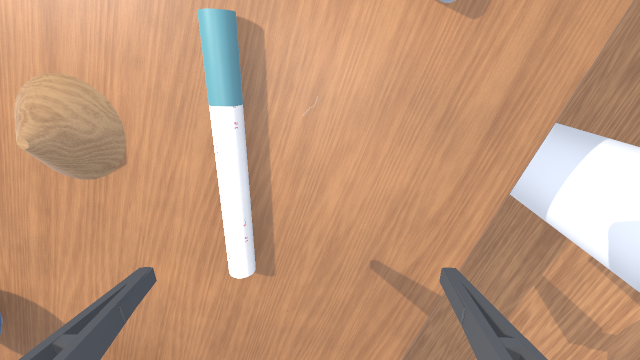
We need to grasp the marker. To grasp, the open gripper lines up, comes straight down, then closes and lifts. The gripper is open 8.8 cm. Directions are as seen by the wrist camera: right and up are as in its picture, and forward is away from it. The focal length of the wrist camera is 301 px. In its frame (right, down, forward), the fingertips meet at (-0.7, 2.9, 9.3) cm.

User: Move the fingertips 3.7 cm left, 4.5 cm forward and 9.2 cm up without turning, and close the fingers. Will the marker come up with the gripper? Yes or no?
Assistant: Yes
